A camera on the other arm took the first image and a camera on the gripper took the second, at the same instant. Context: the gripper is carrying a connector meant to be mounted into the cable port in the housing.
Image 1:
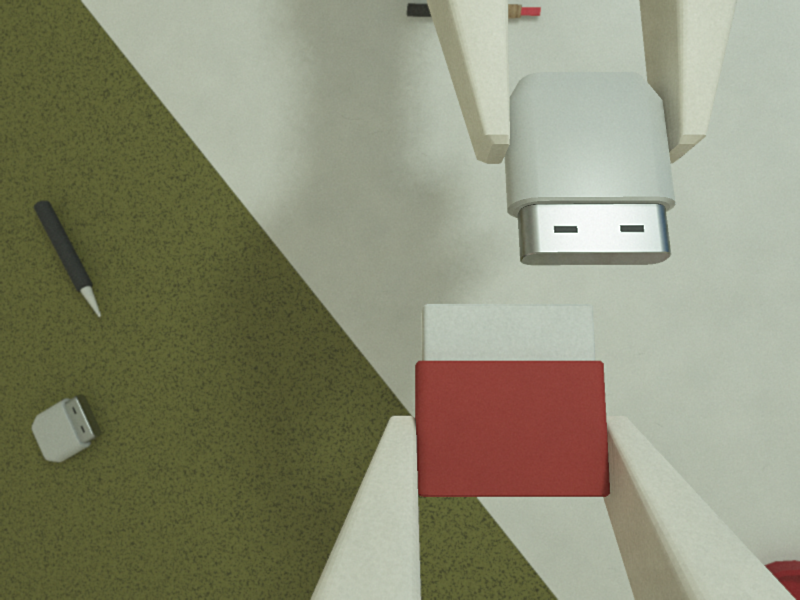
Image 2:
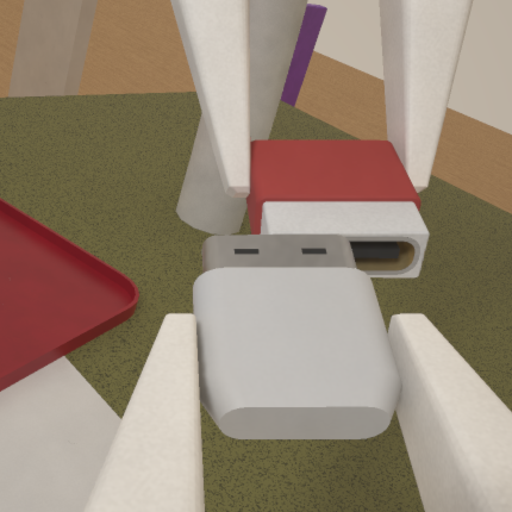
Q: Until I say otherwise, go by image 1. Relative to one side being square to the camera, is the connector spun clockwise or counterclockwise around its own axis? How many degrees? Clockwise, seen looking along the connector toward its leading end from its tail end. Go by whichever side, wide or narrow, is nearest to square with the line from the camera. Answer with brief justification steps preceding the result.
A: Across its leading end, its midline runs from (521, 259) to (668, 259)
Square to the camera, that would run from (520, 266) to (674, 251)
So it's rolled about 18° counterclockwise
=> Counterclockwise, 18 degrees
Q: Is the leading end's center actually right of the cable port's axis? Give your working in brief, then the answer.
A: Leading end at (594, 259), cable port at (503, 308)
Gap along the axis ≈ 8.6 mm
Pushed straight in, it lands at (596, 302)
Its miss has a component of 93.4 px right
Scale that way ≈ 5.05 px/mm
Offset = 93.4 / 5.05 = 18.5 mm
=> Yes
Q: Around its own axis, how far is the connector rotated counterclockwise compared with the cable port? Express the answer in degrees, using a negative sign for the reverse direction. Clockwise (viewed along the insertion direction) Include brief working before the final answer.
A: Across its leading end, its midline runs from (521, 259) to (668, 259)
Matched to the cable port, that would run from (521, 259) to (668, 259)
So it's rolled about 0°
=> 0
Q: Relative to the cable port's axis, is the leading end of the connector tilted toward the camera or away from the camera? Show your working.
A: Leading end at (594, 259)
30 mm back along its center line: (582, 124)
If it were straight, that would be at (587, 116)
The difference has a component of 6.2 px away from the camera
At about 2.07 px/mm, that's 6.2 / 2.07 = 3.0 mm
Its tail end leans asin(3.0 / 30) = 6° that way, so its leading end points toward the camera
=> Toward
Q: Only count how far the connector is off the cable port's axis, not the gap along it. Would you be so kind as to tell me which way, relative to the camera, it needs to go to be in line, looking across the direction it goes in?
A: Away from the camera
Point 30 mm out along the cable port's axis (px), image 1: (500, 171)
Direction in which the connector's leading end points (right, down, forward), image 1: [0.00, 0.97, -0.25]
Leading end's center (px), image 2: (275, 248)
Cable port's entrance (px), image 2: (345, 256)
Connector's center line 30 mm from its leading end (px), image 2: (296, 373)
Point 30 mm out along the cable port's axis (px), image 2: (378, 359)
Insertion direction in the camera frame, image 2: [0.00, -0.55, 0.83]
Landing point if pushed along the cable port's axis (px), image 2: (270, 223)
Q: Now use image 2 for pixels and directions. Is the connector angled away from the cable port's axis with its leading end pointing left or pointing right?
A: Right
